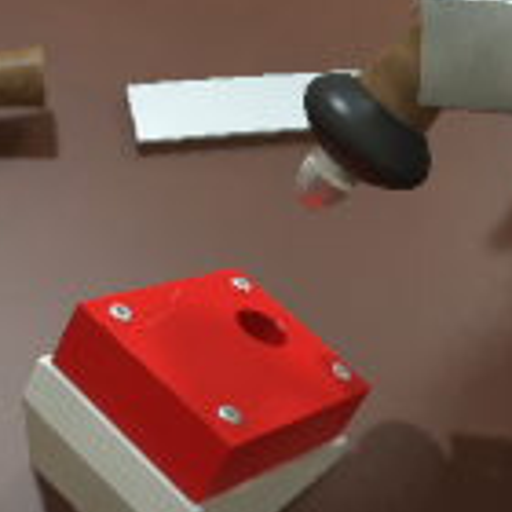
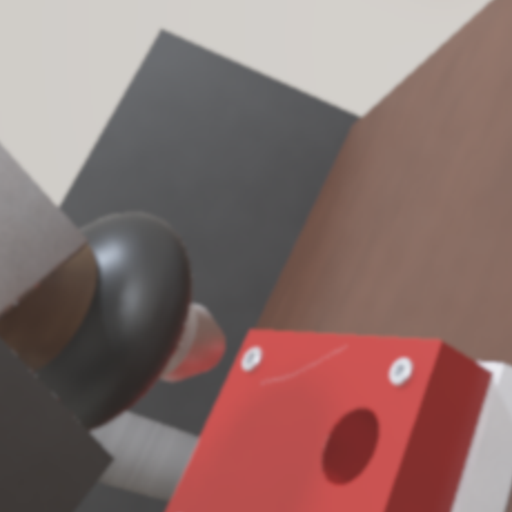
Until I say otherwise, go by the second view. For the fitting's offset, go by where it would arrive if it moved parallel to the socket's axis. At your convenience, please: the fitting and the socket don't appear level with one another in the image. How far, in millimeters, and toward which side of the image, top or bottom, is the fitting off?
Toward the top, 3 mm
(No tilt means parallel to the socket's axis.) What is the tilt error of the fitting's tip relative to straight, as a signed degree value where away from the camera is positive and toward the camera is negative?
+8°
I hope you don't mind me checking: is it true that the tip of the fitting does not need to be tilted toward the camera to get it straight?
No
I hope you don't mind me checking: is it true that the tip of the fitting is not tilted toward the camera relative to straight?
Yes
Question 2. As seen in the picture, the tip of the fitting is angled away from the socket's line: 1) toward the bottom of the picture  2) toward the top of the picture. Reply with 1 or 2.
2
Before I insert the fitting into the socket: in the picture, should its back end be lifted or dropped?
Lifted
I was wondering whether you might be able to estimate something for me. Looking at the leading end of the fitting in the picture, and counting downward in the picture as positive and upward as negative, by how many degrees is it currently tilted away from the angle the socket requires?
-7°
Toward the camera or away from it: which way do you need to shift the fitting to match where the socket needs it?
Toward
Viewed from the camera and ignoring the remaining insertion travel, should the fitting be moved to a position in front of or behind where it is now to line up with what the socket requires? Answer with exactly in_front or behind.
in_front
